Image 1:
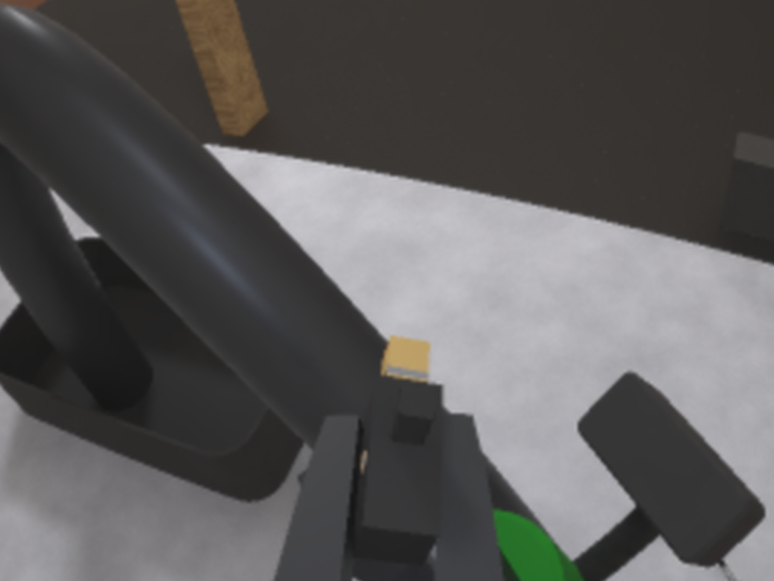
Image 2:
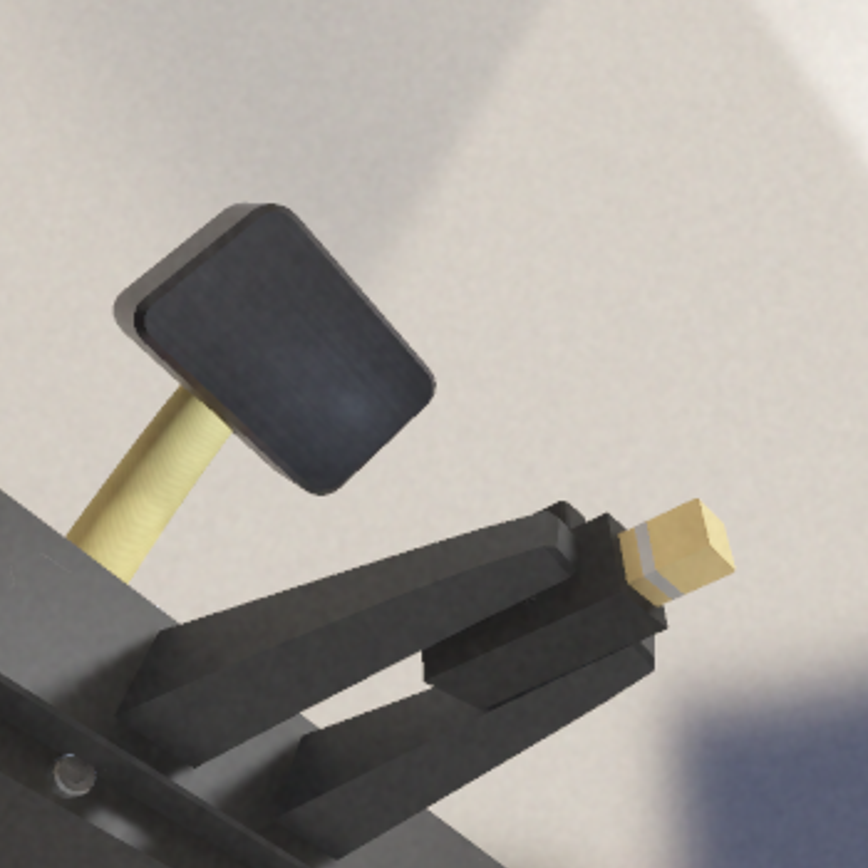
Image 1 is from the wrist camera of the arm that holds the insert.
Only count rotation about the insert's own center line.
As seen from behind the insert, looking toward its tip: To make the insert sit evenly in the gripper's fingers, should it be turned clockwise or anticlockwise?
anticlockwise
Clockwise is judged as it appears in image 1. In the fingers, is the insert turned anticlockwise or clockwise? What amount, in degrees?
clockwise, 16°
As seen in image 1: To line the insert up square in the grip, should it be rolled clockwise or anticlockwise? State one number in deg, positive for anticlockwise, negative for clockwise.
16
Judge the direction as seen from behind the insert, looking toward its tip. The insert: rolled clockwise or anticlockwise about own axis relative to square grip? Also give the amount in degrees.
clockwise, 16°
